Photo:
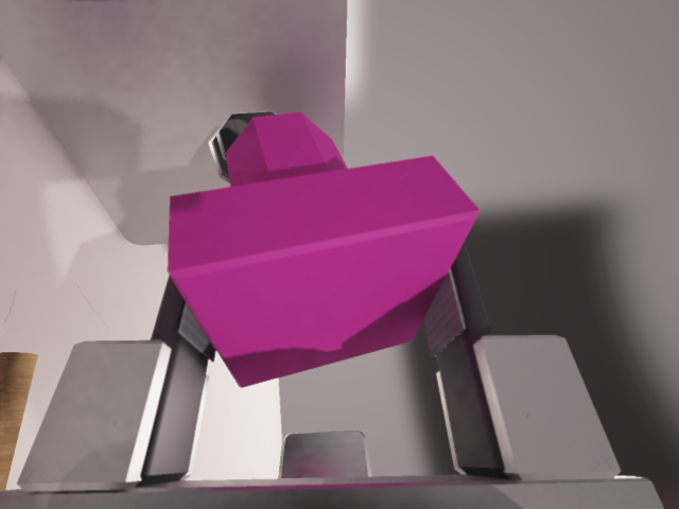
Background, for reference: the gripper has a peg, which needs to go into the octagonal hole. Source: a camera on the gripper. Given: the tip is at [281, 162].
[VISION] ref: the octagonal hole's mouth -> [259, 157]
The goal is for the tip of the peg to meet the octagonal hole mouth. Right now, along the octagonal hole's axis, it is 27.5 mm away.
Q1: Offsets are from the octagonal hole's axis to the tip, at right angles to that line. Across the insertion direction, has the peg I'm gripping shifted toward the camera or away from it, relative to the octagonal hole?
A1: It has shifted toward the camera.
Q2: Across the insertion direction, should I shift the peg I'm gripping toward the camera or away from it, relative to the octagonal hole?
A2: I should shift it away from the camera.
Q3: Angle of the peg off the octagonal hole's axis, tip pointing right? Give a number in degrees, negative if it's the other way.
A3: -10
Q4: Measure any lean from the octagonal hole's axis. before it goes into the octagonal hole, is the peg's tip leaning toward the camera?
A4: yes
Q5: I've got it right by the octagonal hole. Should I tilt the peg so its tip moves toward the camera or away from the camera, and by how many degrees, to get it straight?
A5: Tip away from the camera, 2°
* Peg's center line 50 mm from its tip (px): [317, 269]
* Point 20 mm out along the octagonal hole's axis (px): [258, 183]
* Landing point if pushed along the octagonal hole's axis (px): [281, 127]
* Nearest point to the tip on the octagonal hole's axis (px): [257, 194]
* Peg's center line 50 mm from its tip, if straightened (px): [284, 267]
